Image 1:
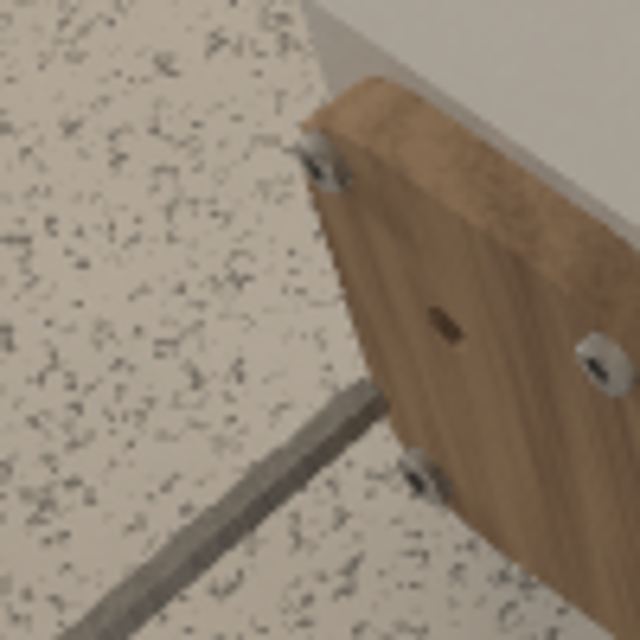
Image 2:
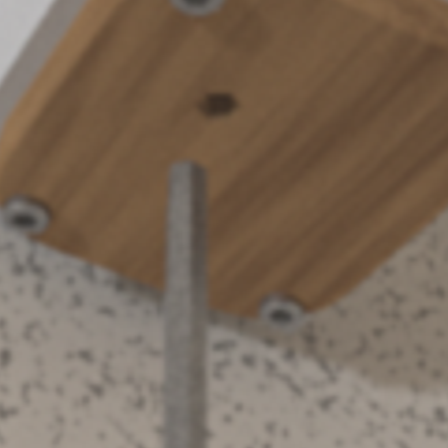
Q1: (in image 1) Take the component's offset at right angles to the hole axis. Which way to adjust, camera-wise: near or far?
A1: Near.
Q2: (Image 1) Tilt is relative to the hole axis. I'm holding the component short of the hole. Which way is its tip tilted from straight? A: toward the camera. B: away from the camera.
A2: B
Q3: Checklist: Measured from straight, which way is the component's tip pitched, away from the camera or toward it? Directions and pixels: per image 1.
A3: The tip is pitched 2° away from the camera.
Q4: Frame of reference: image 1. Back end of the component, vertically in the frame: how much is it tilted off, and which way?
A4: 3°, down
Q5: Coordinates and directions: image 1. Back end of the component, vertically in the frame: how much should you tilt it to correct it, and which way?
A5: 3°, up
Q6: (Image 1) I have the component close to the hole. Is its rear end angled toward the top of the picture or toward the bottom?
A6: Bottom
